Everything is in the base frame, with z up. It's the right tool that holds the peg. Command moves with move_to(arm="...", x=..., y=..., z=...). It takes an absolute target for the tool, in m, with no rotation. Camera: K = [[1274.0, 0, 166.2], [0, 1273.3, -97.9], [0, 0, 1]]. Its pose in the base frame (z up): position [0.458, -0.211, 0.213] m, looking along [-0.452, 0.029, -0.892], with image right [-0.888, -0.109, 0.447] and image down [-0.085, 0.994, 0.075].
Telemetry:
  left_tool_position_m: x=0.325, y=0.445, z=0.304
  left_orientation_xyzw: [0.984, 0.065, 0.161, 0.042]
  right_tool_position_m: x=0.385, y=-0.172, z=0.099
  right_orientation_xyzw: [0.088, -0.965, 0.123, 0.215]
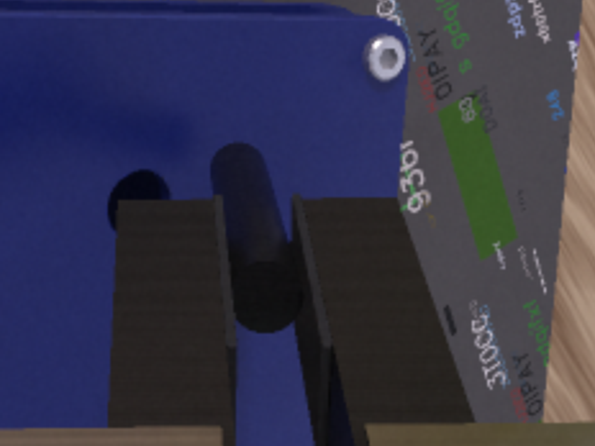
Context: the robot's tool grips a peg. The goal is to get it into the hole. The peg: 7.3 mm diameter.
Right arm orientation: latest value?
[0.088, -0.965, 0.123, 0.215]
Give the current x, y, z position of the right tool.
x=0.385, y=-0.172, z=0.099
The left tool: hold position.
move_to(arm="left", x=0.325, y=0.445, z=0.304)
